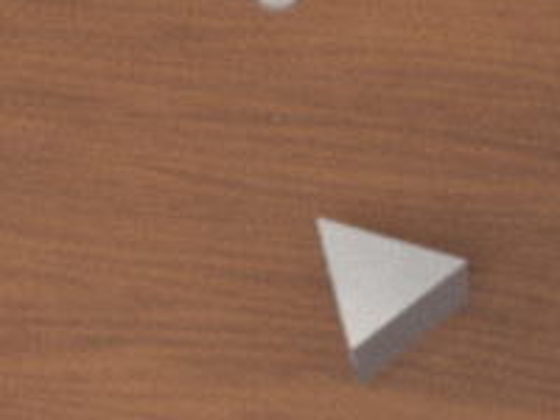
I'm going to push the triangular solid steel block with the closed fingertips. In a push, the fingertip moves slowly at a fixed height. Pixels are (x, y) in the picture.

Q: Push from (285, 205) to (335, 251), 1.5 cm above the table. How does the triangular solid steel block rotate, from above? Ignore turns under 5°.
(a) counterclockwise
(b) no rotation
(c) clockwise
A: b
